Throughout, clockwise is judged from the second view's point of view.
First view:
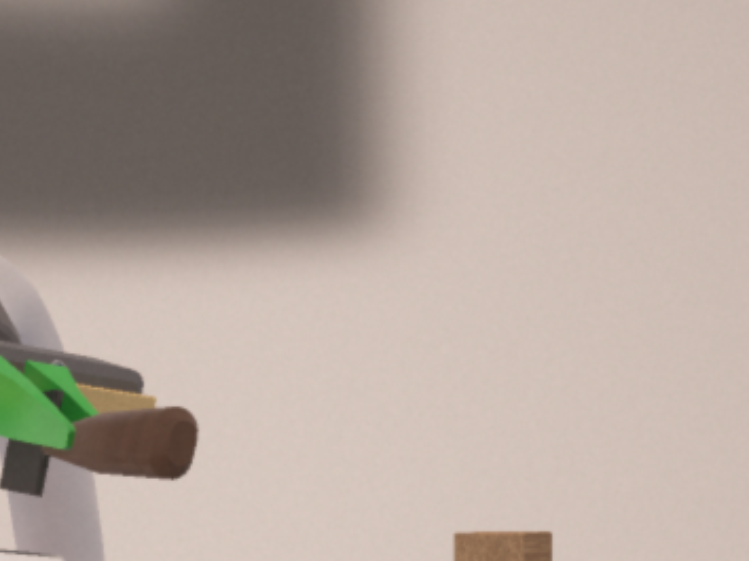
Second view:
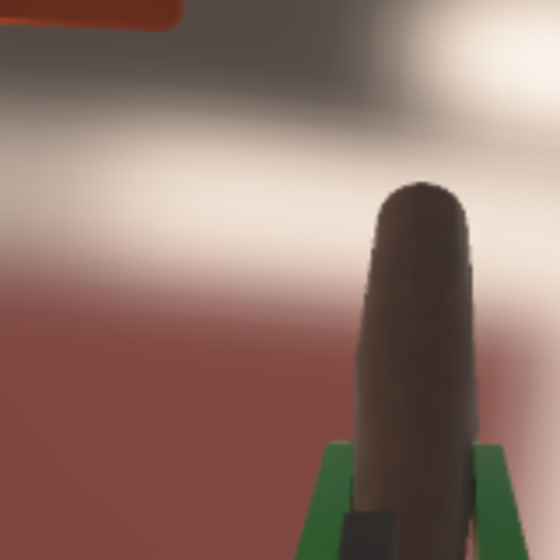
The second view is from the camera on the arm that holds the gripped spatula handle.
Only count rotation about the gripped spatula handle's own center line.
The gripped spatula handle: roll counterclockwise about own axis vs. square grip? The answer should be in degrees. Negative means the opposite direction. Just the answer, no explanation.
6
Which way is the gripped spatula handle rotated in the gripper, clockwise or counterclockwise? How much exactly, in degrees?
6 deg counterclockwise
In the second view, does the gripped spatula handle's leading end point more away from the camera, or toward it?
Away
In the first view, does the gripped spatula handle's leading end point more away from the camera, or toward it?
Toward
